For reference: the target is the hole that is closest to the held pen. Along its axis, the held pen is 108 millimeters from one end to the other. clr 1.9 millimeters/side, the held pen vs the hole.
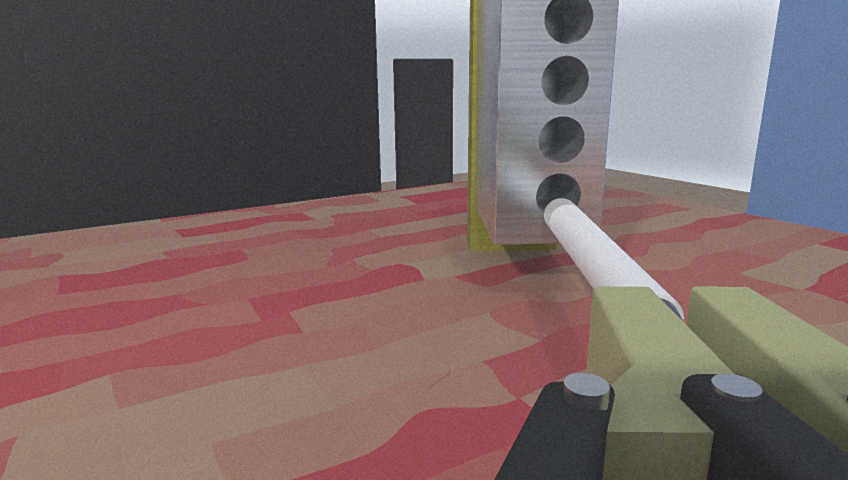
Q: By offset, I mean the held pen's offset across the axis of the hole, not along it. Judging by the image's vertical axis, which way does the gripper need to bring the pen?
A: Up
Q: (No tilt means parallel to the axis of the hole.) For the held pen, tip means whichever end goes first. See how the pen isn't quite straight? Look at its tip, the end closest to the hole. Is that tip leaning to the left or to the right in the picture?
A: Right
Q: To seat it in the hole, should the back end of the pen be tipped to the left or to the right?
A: right
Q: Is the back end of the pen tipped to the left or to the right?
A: left
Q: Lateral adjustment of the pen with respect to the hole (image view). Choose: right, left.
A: Left
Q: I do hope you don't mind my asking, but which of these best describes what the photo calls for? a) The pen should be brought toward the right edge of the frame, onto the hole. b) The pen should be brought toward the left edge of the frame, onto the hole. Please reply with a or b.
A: b
